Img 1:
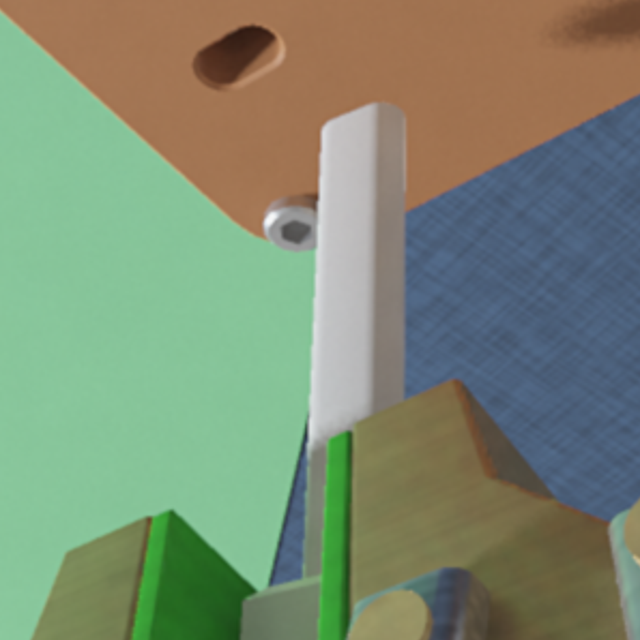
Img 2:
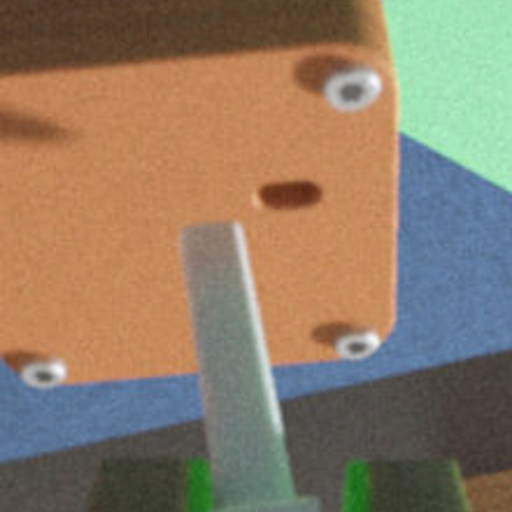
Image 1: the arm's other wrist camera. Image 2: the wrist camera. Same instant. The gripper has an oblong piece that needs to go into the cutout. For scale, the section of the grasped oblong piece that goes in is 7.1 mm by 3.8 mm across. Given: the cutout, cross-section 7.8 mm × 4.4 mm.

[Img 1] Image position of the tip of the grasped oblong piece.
(363, 121)

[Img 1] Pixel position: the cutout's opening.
(238, 58)

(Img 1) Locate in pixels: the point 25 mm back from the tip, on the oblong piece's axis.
(357, 393)

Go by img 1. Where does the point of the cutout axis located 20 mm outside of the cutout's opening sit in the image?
(218, 223)

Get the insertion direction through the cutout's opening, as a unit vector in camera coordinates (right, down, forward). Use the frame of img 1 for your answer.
[0.02, -0.73, 0.69]

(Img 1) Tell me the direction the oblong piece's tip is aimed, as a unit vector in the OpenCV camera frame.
[0.02, -0.83, 0.56]

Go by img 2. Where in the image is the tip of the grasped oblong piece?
(208, 232)

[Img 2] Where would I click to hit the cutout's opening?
(288, 196)

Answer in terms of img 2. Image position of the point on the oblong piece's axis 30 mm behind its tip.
(245, 441)

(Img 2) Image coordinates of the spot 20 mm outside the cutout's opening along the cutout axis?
(301, 332)

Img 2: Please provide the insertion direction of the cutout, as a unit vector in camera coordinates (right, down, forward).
[-0.07, -0.80, 0.60]

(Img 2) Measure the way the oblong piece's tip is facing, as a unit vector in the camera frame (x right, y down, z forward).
[-0.16, -0.71, 0.69]

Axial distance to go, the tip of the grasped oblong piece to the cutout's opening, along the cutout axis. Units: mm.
9.1 mm

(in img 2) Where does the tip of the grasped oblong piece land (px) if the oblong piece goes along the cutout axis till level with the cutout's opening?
(206, 172)

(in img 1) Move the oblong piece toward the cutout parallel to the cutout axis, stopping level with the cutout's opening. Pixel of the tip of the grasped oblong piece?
(365, 50)

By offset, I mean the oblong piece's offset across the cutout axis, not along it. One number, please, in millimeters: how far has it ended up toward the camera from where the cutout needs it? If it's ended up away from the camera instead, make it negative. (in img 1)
+1.9 mm

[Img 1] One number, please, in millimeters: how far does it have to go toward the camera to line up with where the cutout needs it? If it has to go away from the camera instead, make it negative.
-1.9 mm

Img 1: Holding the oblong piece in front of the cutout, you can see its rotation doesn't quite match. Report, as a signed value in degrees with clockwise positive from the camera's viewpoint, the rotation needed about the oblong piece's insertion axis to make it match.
-3 degrees

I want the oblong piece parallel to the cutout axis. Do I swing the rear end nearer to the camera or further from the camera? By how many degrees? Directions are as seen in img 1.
Nearer, 9 degrees
